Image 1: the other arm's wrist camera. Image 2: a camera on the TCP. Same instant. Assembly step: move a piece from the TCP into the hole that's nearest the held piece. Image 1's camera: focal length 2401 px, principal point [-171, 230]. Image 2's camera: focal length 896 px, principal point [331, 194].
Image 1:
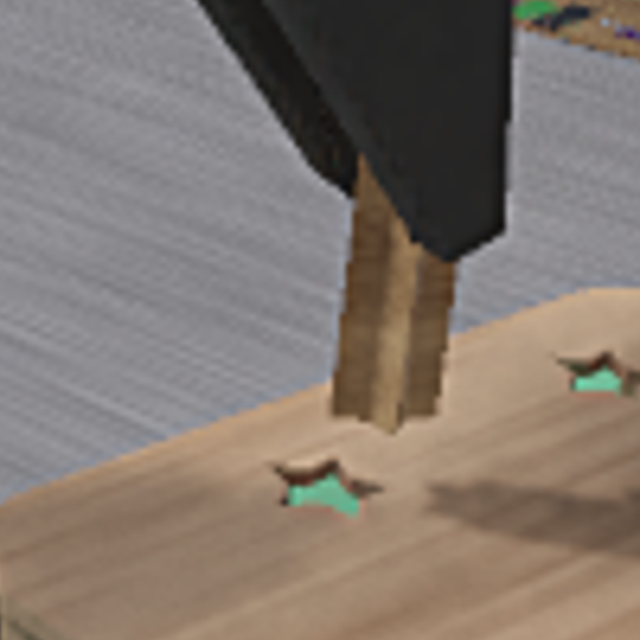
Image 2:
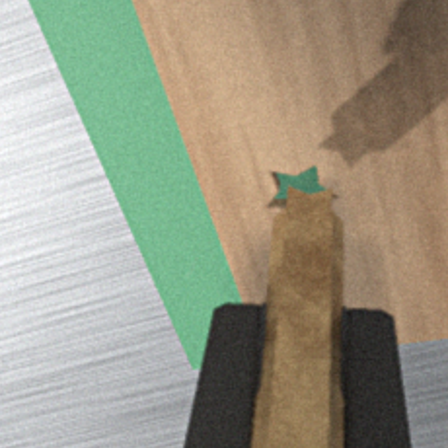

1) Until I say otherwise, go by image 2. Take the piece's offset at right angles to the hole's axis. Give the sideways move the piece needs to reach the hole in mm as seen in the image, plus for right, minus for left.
-1.4 mm
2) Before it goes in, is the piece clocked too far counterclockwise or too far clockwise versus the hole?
clockwise
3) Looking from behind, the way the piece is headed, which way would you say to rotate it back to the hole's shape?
Counterclockwise.
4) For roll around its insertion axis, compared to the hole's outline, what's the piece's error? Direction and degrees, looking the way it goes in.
Clockwise 14°
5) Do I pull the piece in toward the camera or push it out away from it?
Push it out away from the camera, 3.6 mm.
